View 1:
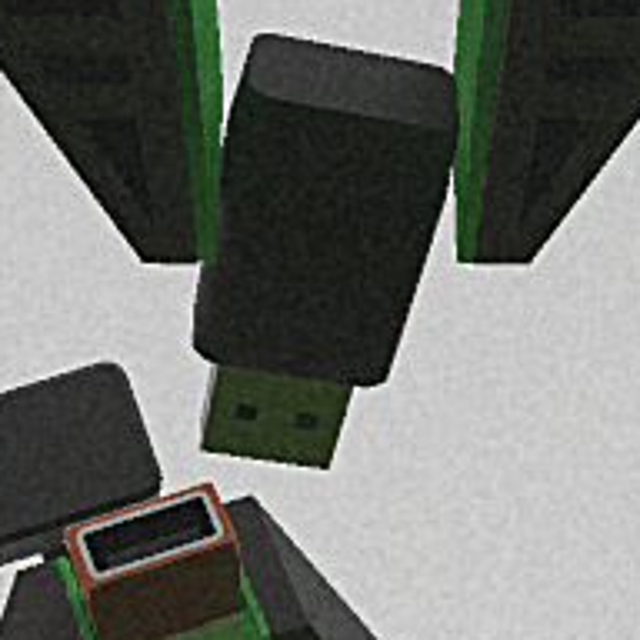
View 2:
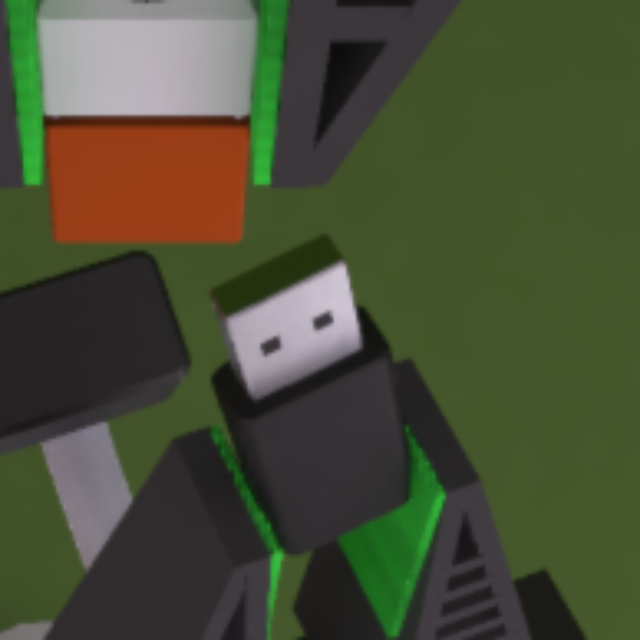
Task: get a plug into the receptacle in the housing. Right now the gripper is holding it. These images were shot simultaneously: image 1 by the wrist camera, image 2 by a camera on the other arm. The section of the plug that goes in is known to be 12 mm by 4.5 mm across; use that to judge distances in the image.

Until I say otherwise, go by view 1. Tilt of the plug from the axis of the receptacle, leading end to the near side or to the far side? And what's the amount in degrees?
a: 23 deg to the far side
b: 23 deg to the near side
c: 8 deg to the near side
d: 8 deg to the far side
c
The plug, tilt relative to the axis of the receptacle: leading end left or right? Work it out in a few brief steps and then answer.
Leading end at (264, 445)
30 mm back along its center line: (336, 159)
If it were straight, that would be at (249, 197)
The difference has a component of 93.7 px right
At about 13.45 px/mm, that's 93.7 / 13.45 = 7.0 mm
Its rear end leans asin(7.0 / 30) = 13° that way, so its leading end points left
=> left
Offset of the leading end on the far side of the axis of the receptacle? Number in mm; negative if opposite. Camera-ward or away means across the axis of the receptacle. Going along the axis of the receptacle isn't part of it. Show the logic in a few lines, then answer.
Leading end at (264, 445), receptacle at (149, 534)
Gap along the axis ≈ 10.9 mm
Pushed straight in, it lands at (268, 512)
Its miss has a component of 8.1 px to the far side
Scale that way ≈ 8.7 px/mm
Offset = 8.1 / 8.7 = 0.9 mm
=> 0.9
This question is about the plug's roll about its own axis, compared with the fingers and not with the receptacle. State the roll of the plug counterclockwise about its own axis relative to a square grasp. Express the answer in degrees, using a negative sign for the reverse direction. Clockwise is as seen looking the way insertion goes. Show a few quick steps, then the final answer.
Across its leading end, its midline runs from (199, 435) to (329, 454)
Square in the fingers, that would run from (199, 434) to (329, 455)
So it's rolled about 1° counterclockwise
=> 1
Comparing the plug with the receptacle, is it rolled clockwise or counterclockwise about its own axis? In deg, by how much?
clockwise, 22 deg
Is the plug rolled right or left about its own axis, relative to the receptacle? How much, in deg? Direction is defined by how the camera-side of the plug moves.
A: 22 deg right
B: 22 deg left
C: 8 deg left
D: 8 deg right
B
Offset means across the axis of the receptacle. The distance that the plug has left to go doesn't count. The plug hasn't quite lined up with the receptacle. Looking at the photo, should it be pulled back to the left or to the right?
It should be pulled back to the left.
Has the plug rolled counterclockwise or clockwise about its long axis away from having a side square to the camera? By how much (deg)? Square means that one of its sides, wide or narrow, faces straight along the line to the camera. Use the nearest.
counterclockwise, 9 deg
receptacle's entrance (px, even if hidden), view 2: (147, 207)
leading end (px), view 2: (275, 275)
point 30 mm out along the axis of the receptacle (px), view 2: (147, 414)
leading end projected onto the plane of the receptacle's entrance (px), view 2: (285, 189)
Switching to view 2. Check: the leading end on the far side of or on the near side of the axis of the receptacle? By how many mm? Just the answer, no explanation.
far side, 2.6 mm
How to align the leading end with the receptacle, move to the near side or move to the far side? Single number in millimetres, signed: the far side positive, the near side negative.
-2.6
